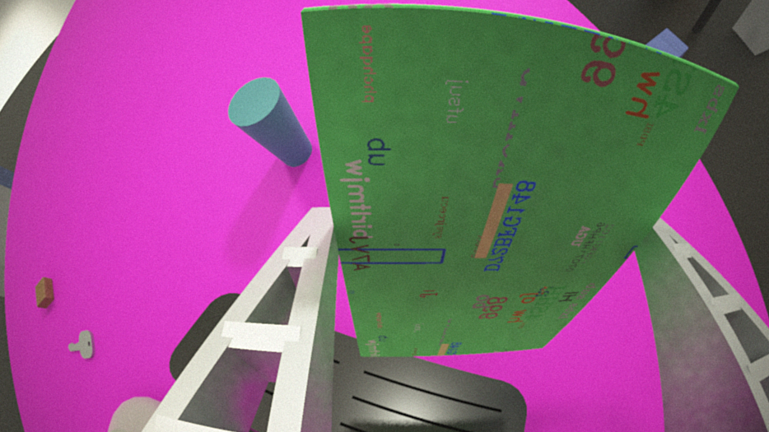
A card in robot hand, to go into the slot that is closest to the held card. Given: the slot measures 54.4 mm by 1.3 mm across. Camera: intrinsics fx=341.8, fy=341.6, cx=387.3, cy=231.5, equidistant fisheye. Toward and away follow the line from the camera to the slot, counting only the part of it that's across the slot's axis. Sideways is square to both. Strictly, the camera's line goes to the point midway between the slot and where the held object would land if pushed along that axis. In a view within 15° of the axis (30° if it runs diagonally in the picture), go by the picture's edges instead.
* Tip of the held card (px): (456, 353)
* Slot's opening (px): (432, 393)
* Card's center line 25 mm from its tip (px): (475, 317)
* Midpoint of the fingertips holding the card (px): (507, 219)
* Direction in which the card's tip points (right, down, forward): [0.00, 0.63, 0.78]
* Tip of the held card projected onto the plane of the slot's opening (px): (436, 397)
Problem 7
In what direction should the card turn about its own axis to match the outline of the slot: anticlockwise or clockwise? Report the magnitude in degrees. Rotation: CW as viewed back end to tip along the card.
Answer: 20° clockwise
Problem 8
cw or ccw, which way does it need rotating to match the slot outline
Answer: cw
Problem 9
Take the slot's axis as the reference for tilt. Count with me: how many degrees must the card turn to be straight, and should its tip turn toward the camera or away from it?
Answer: 10 degrees, toward the camera.
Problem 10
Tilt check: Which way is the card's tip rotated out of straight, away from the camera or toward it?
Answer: The tip is rotated 10° away from the camera.
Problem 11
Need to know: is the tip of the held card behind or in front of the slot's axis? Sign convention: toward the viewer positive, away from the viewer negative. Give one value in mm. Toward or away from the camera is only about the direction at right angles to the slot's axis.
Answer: 1
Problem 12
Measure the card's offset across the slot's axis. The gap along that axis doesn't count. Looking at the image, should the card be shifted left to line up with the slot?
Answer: Yes
